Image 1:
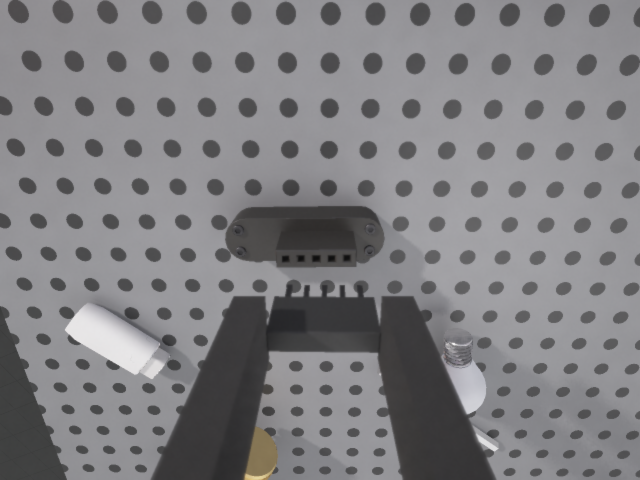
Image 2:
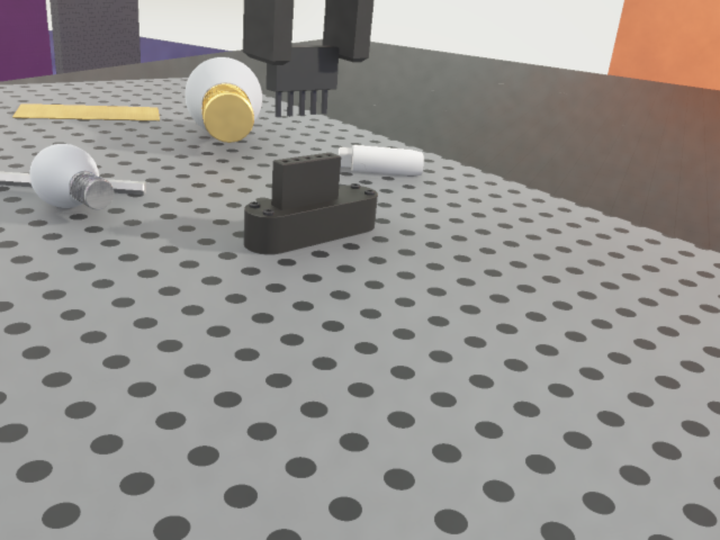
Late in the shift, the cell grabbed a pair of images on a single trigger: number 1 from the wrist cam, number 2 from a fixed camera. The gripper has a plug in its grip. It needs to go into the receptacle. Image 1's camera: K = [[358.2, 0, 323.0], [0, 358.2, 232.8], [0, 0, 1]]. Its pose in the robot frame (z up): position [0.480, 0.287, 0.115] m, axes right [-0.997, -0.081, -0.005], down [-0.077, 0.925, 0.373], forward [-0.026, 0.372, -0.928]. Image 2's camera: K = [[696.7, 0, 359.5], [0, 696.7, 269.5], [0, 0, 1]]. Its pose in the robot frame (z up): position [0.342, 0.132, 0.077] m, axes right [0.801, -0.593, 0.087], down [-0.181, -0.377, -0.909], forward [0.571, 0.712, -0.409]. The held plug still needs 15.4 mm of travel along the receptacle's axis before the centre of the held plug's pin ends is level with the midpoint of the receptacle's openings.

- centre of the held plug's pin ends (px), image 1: [324, 287]
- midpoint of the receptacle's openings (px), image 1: [316, 259]
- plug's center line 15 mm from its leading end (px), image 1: [323, 319]
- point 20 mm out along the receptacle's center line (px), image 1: [314, 290]
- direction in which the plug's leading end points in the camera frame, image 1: [0.02, -0.41, 0.91]
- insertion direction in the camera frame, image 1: [0.00, -0.37, 0.93]
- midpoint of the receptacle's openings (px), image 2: [308, 157]
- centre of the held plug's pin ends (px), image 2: [301, 115]
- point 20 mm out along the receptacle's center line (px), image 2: [311, 102]
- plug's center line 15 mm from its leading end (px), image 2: [303, 71]
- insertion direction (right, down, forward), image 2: [-0.09, 0.91, 0.41]
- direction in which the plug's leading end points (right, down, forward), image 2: [-0.07, 0.93, 0.37]
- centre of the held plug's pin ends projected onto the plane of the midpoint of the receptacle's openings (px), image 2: [299, 157]
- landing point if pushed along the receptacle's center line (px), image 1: [324, 263]

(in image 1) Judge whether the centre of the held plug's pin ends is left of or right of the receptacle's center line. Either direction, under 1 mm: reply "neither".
right

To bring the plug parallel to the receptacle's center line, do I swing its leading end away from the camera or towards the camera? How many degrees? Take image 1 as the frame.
3° away

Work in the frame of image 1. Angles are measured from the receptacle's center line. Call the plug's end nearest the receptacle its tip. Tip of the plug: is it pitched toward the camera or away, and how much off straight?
Toward, 3°

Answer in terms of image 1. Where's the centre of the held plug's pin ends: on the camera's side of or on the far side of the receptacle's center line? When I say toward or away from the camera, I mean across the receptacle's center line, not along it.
far side

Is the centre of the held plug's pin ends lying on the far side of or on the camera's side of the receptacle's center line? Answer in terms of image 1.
far side
